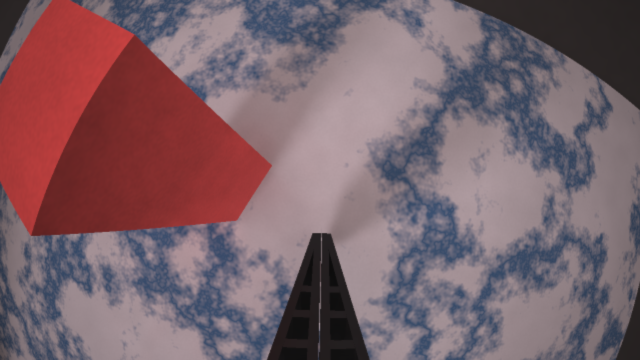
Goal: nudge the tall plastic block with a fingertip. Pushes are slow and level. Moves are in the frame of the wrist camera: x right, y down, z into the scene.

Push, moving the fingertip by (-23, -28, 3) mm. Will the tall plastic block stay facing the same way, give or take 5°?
No.

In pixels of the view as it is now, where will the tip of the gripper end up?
(256, 167)

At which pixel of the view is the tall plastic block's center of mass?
(175, 154)

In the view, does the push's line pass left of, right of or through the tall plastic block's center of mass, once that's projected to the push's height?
Right of it

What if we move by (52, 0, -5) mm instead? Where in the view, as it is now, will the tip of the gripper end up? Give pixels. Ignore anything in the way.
(464, 244)
